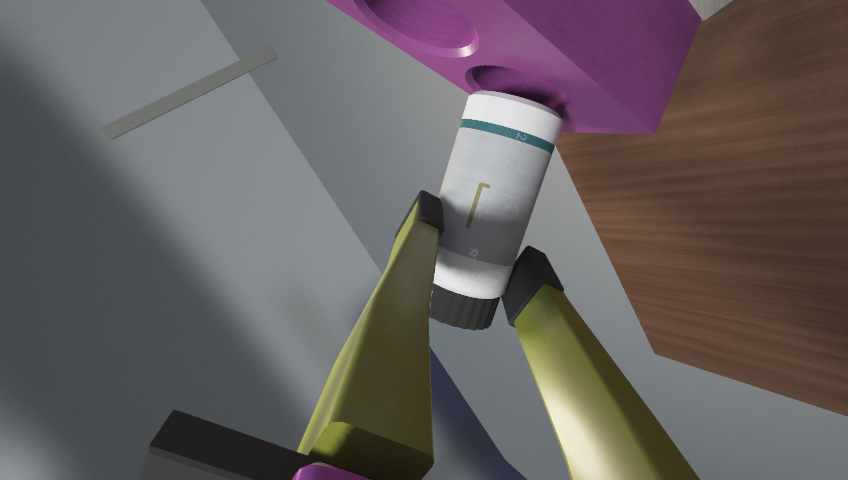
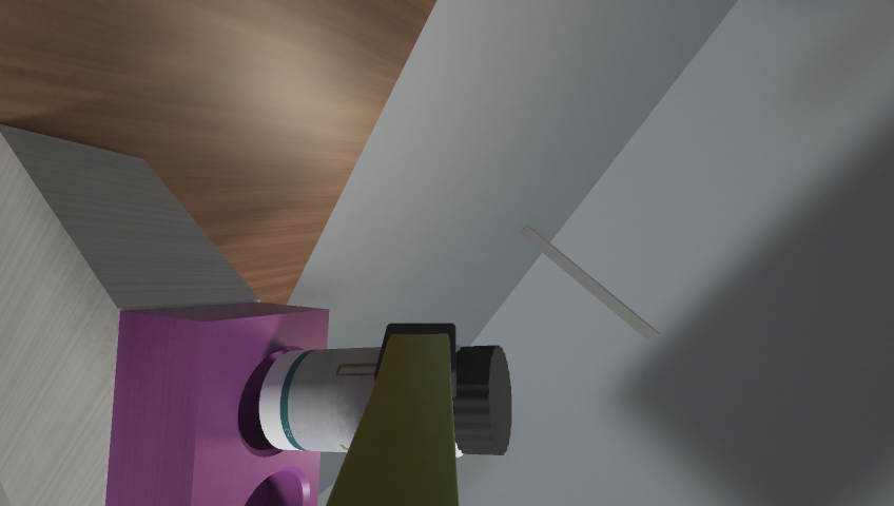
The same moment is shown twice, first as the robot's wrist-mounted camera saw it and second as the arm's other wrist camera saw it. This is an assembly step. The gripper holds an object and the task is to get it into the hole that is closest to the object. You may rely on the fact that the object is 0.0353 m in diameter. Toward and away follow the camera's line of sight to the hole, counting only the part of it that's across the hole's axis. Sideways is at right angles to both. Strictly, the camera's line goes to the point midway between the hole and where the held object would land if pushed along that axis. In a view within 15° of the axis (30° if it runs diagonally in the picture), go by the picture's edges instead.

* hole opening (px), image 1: (517, 94)
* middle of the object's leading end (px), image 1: (516, 105)
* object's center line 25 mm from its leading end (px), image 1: (495, 171)
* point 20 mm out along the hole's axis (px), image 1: (497, 146)
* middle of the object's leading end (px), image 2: (288, 398)
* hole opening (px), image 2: (281, 399)
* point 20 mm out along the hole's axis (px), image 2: (324, 408)
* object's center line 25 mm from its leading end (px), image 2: (346, 398)
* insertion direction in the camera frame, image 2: [-0.92, -0.03, 0.39]
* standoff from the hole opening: 3.5 mm
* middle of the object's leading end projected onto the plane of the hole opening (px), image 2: (281, 396)
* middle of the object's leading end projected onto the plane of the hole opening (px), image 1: (520, 95)
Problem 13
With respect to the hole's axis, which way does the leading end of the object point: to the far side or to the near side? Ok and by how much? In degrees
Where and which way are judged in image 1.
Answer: near side, 8 degrees
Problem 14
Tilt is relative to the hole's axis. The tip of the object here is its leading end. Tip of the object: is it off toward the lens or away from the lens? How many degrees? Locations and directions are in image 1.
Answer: Toward the lens, 8°
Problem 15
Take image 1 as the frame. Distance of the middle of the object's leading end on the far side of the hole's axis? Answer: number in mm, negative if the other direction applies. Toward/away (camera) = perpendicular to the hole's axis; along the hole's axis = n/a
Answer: 0.5
